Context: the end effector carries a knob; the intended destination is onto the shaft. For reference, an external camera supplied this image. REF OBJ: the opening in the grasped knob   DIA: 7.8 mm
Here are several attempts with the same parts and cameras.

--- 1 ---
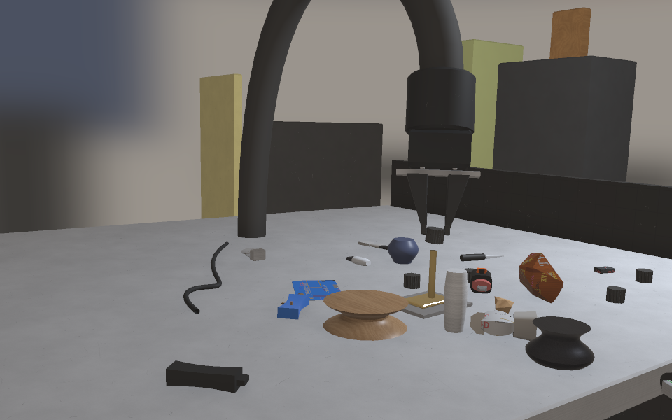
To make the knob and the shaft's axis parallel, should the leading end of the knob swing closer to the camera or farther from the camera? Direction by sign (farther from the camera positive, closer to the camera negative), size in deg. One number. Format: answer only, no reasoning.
-0.8
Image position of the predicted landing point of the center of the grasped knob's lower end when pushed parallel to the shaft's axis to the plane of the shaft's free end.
(433, 251)
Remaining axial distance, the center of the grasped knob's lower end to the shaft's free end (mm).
10 mm

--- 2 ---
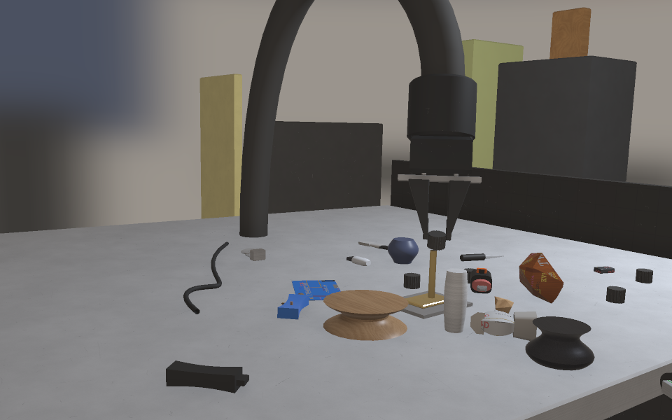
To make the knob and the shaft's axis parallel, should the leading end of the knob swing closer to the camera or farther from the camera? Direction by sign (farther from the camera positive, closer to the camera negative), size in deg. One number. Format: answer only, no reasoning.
-12.1
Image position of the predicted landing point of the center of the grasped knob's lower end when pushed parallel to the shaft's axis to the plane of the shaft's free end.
(435, 250)
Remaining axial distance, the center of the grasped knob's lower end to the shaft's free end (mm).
4 mm

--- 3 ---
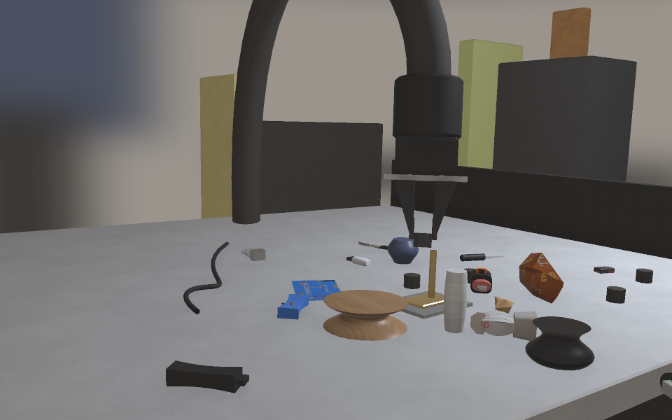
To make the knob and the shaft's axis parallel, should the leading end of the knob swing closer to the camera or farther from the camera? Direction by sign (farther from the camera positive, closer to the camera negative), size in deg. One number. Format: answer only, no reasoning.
11.3
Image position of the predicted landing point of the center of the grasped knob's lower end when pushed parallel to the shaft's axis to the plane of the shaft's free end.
(422, 250)
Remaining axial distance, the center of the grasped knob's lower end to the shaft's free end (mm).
3 mm

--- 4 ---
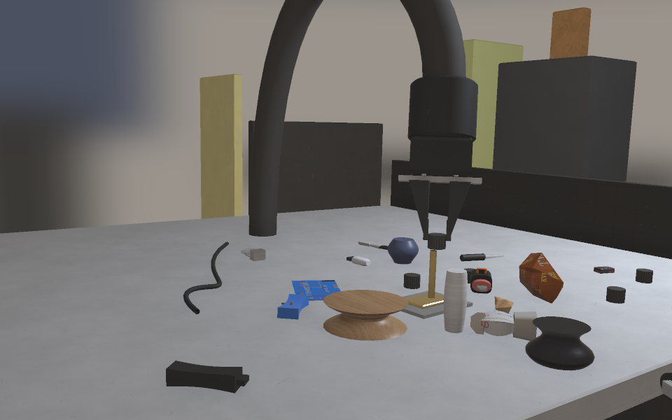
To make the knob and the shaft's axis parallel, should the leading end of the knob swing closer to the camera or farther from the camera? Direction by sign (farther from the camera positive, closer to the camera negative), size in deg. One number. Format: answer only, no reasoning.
0.0
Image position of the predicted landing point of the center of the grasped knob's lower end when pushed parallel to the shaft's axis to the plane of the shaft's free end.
(436, 250)
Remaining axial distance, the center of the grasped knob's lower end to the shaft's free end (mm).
2 mm

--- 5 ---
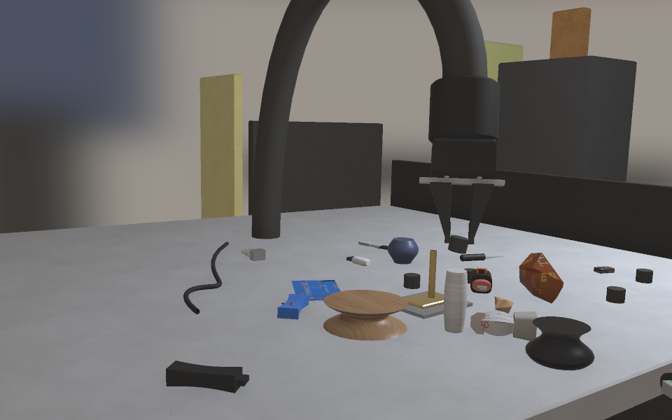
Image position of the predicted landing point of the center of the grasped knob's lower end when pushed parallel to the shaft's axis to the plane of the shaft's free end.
(456, 253)
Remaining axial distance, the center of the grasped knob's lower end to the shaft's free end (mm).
2 mm

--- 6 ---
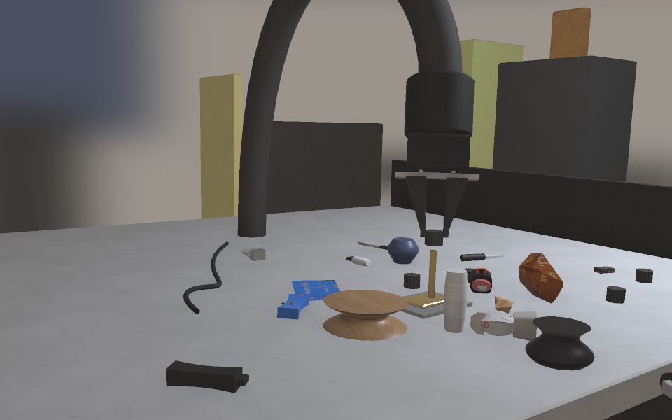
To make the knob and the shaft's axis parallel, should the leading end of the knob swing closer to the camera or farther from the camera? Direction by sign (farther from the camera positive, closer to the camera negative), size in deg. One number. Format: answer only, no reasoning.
0.0
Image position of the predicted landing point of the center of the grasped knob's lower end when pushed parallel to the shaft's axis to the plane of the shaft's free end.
(433, 250)
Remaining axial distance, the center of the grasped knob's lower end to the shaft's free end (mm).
7 mm
